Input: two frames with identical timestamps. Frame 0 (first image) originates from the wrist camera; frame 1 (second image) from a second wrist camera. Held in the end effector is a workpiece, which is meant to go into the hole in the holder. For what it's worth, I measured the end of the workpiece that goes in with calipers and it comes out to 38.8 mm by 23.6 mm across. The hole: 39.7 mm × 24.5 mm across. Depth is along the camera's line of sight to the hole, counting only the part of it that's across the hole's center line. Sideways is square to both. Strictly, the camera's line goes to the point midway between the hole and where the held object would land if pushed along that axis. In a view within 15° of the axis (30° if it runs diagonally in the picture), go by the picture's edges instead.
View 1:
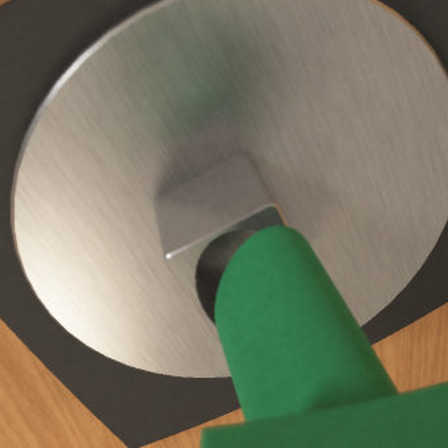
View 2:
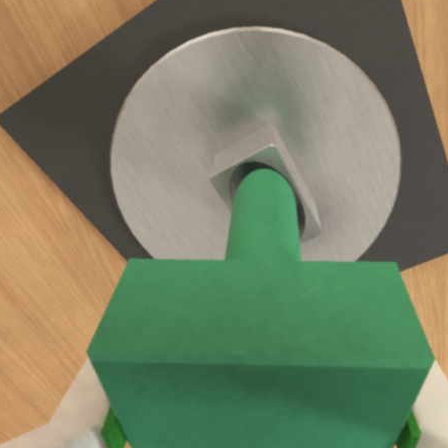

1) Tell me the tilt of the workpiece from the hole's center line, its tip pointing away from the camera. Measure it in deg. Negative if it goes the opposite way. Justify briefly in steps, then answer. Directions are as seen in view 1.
If it were straight, the workpiece would be seen about 45° from end-on
It's seen about 42° from end-on
Its back end leans 45 - 42 = 3° closer to the camera, so its tip points farther from the camera
Answer: 3
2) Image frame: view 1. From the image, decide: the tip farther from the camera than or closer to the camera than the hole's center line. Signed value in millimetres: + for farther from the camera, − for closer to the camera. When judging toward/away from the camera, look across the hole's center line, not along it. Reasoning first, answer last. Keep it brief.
View 1: tip at (266, 298), hole at (254, 292)
View 2: tip at (264, 216), hole at (268, 207)
Let g be the gap along the axis, d the offset away from view 1's camera, and s the offset to the right in view 1
s ≈ 1.9 mm
In view 1 it looks 2.3 mm out along the axis: 0.7 g + 0.72 d - 0.01 s = 2.3
In view 2 it looks 3.3 mm out along the axis: 0.48 g - 0.82 d + 0.3 s = 3.3
Solving: g = 4.2 mm, d = -0.9 mm
Answer: -0.9
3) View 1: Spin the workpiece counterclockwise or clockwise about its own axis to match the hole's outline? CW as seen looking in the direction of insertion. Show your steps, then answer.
Across its tip, its midline runs from (215, 304) to (314, 292)
Matched to the hole, that would run from (219, 322) to (312, 273)
So it's rolled about 29° clockwise
Answer: Counterclockwise
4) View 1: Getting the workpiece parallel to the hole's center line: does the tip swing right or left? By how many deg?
Right, 2°
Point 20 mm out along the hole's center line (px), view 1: (277, 354)
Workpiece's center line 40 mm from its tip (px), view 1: (325, 432)
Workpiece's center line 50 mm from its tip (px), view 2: (261, 323)
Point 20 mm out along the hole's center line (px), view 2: (268, 237)
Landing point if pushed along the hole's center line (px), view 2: (264, 211)
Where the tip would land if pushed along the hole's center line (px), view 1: (261, 287)
